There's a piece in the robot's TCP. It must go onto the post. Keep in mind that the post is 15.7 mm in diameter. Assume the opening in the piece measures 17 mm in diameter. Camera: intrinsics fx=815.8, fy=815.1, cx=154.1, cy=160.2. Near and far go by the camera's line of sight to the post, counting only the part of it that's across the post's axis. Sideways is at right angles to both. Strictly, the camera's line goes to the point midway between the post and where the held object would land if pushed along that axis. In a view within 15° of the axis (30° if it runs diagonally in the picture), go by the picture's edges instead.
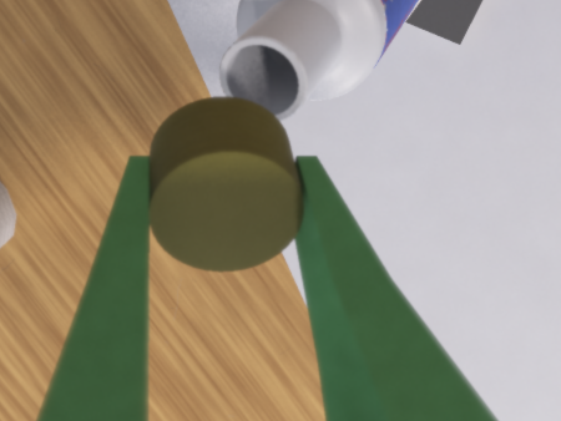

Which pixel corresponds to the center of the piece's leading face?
(219, 155)
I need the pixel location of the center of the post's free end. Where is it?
(261, 81)
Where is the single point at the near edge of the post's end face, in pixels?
(289, 49)
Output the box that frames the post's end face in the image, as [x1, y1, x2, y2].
[218, 36, 307, 123]
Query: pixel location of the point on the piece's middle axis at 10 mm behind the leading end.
(224, 195)
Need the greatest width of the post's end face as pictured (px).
94 px
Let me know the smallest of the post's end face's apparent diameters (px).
80 px
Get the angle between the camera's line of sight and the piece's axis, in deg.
36 deg
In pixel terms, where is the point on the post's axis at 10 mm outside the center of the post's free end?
(238, 106)
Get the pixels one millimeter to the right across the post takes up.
6.0
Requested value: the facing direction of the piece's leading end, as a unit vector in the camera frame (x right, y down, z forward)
[0.00, -0.58, 0.81]
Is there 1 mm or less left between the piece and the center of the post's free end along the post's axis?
No
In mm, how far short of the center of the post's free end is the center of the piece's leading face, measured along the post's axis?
16.2 mm
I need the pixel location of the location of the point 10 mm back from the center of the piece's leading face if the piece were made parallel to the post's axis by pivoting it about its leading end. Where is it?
(192, 187)
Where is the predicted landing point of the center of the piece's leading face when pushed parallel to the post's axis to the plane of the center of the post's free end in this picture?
(257, 111)
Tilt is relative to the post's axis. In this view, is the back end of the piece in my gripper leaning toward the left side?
No
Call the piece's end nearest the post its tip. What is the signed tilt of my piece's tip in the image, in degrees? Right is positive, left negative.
-25°
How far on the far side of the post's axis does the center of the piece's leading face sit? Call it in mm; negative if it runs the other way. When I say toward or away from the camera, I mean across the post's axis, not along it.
5.1
